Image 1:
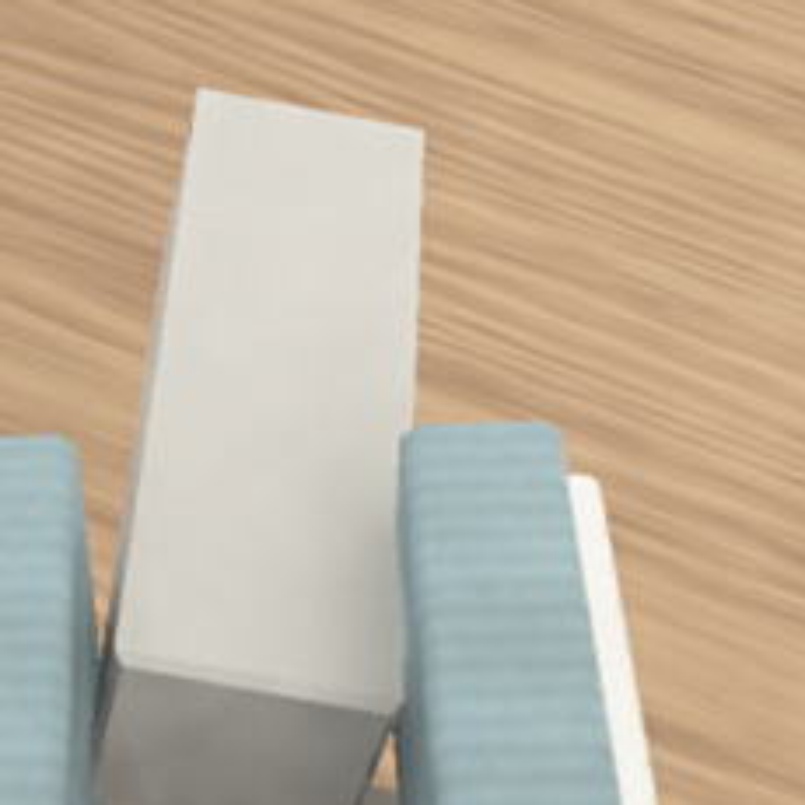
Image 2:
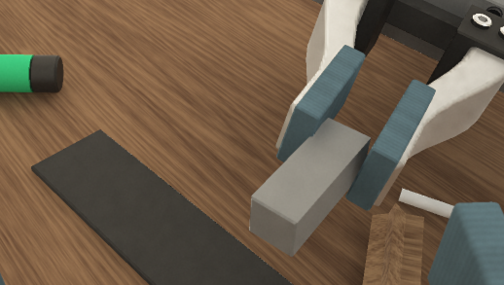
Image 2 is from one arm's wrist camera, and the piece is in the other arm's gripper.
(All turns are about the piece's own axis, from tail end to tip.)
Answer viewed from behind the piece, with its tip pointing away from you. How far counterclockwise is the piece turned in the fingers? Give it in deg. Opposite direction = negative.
-11
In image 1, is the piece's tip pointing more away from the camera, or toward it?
Away
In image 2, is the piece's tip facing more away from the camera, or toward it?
Toward
